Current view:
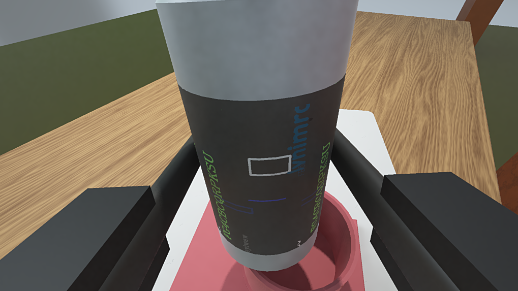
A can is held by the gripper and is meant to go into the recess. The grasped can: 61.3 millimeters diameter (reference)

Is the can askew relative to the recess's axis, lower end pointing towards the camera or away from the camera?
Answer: Towards

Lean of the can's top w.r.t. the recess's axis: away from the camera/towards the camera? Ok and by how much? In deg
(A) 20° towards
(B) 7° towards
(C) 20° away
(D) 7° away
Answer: D

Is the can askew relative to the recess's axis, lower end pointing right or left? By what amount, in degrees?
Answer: 3° right
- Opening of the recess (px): [296, 228]
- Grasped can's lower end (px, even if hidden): [267, 222]
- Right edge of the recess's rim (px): [351, 236]
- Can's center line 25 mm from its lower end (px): [266, 196]
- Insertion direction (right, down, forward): [0.02, 0.73, 0.68]
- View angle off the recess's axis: 27°
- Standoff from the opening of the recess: 5.2 mm
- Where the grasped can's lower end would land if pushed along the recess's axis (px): [267, 226]
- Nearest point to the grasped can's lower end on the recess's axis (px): [297, 224]
